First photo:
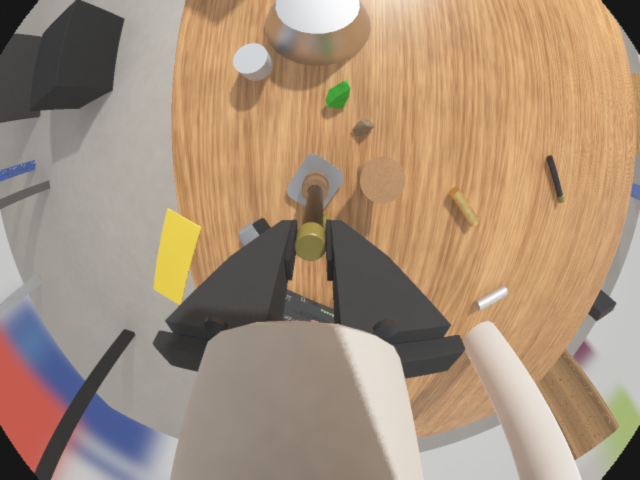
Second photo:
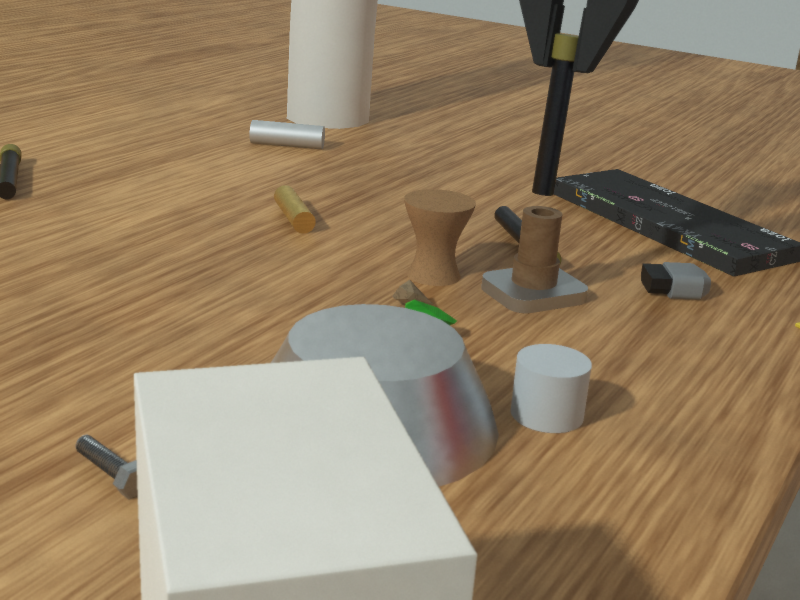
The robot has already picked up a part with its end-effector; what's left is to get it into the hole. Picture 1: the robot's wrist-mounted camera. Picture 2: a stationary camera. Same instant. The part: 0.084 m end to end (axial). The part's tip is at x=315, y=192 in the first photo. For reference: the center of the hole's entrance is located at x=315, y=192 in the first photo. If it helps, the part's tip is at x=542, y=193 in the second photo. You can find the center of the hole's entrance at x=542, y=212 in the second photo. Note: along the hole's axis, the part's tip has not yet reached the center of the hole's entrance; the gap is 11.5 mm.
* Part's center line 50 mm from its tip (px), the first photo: x=313, y=217
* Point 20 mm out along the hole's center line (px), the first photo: x=314, y=197
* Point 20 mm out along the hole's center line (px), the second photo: x=547, y=177
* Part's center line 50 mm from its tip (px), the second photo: x=557, y=101
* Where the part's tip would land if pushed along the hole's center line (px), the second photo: x=540, y=213
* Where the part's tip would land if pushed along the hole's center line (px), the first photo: x=315, y=189
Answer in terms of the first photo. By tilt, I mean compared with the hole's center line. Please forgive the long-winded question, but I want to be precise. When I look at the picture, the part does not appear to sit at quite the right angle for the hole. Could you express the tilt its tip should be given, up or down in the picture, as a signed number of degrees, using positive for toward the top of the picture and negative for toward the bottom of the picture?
-6°
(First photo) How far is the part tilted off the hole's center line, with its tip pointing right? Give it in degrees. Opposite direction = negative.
1
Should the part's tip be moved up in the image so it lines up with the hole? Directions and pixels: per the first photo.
No
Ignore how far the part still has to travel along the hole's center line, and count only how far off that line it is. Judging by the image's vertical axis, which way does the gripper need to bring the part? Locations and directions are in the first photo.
Down
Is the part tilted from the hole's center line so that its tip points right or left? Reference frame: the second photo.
Left
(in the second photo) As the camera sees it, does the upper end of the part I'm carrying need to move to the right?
No
